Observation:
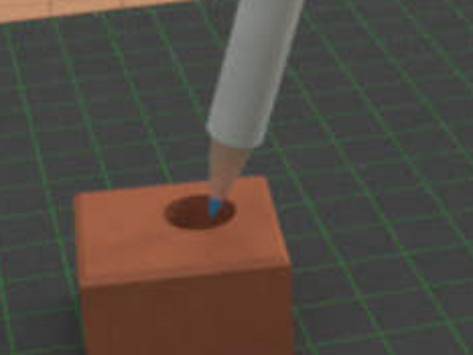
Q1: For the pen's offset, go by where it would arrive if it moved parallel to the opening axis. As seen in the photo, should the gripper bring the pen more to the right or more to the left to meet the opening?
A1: It should bring it more to the left.
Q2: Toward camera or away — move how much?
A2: 4 mm away from the camera.
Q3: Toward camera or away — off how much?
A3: 4 mm toward the camera.
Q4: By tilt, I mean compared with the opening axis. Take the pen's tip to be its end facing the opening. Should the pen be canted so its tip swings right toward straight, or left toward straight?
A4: Right
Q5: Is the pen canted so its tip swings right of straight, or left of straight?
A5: Left
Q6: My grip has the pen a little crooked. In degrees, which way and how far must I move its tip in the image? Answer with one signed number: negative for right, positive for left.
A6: -15.6°
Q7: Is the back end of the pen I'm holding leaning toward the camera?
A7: Yes.
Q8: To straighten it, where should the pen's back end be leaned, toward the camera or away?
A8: It should be leaned away from the camera.
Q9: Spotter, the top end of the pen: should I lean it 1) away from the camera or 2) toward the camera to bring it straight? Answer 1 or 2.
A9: 1
